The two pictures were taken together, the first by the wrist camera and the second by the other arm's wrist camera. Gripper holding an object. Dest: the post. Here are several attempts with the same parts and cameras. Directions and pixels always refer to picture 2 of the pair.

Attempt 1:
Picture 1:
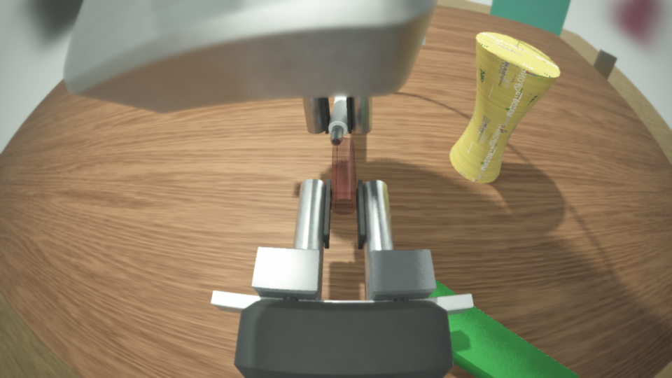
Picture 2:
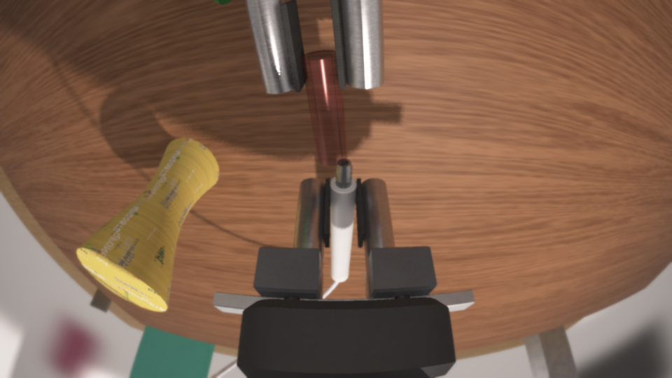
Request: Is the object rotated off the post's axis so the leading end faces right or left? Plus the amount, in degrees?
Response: 5.6° right
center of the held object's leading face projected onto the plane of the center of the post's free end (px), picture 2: (332, 161)

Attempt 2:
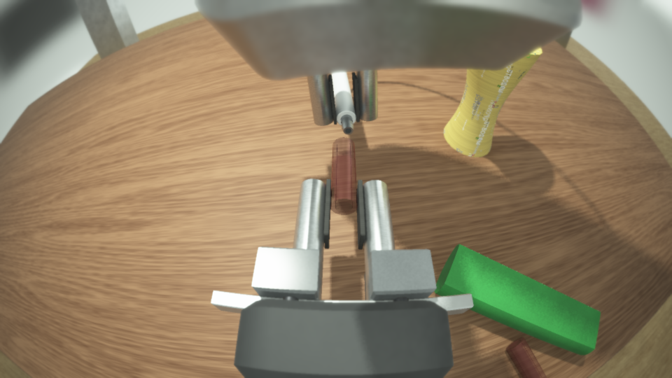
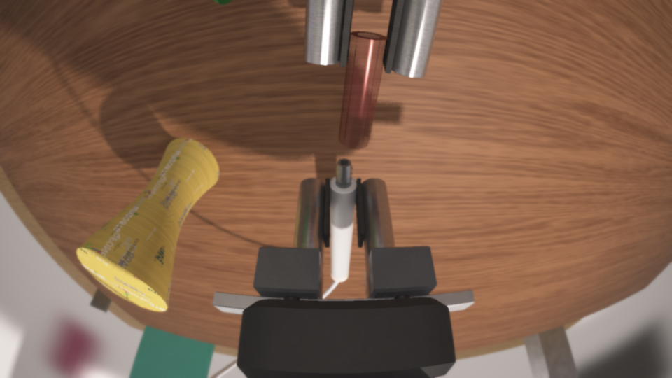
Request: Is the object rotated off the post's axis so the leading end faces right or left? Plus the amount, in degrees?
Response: 4.3° left
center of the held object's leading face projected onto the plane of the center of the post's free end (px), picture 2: (352, 157)

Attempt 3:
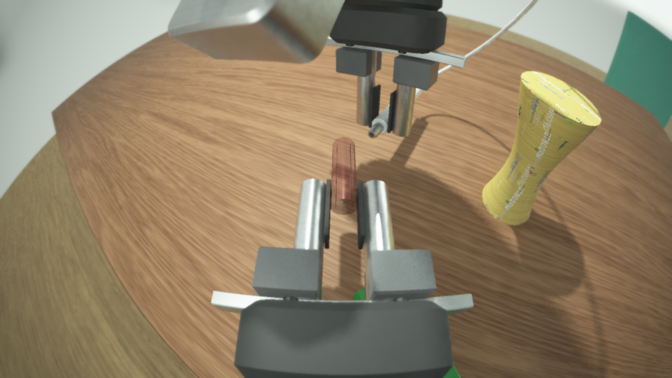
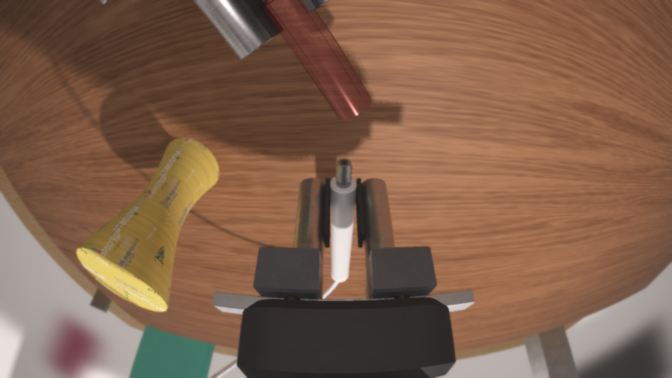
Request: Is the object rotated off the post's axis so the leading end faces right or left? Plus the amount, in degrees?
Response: 31.9° right
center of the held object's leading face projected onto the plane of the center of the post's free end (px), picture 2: (351, 177)

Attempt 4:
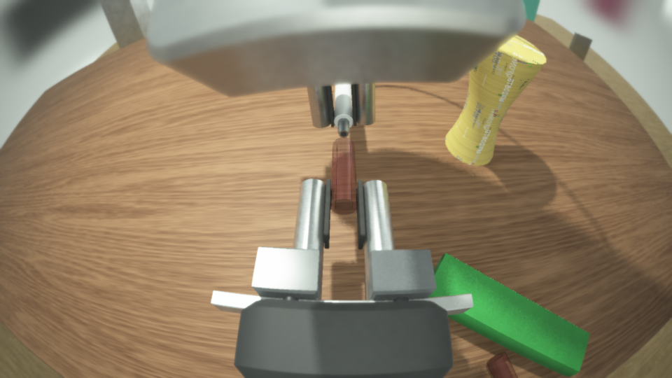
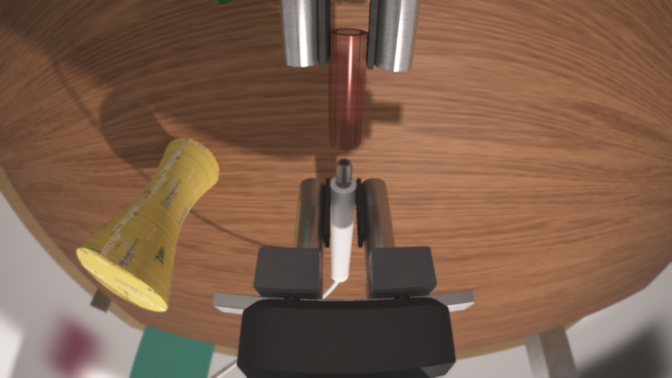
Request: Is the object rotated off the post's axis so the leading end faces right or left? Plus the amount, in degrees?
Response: 0.0°
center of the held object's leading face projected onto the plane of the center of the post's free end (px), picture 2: (344, 162)

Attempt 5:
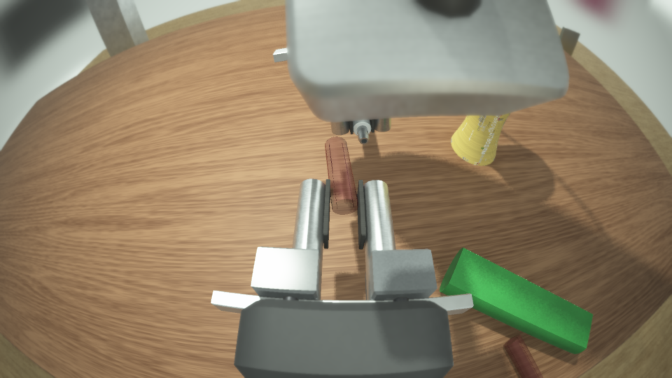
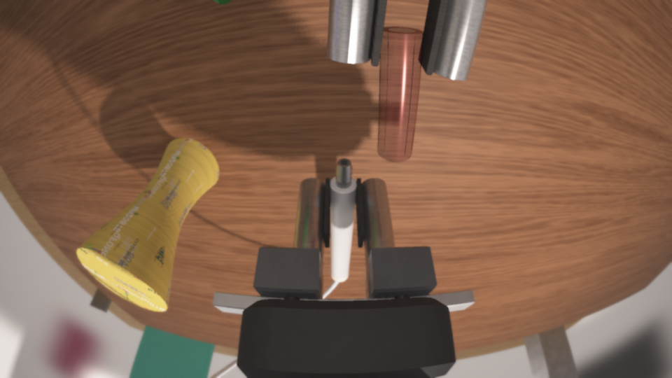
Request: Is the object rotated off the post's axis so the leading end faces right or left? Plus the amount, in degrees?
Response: 4.3° right
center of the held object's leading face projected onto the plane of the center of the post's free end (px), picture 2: (389, 180)
